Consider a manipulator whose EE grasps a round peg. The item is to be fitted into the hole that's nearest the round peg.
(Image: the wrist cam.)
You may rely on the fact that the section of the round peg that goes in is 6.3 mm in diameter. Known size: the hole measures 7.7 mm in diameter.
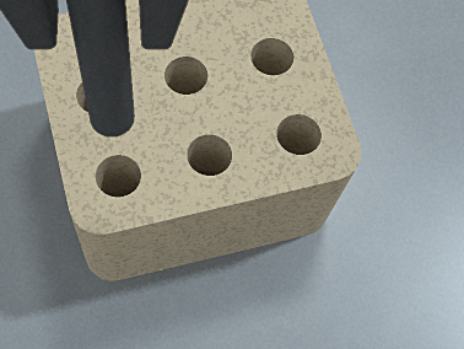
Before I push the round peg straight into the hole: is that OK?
Yes. It's lined up and straight, so slide it straight in.
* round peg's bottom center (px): [112, 116]
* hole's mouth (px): [118, 175]
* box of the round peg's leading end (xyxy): [89, 97, 134, 137]
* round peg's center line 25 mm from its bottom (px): [97, 10]
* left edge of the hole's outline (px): [95, 179]
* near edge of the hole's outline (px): [121, 196]
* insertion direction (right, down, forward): [0.00, 0.35, 0.94]
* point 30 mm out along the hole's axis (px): [105, 85]
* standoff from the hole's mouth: 22.0 mm
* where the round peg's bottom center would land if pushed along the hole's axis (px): [120, 177]
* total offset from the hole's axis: 0.6 mm
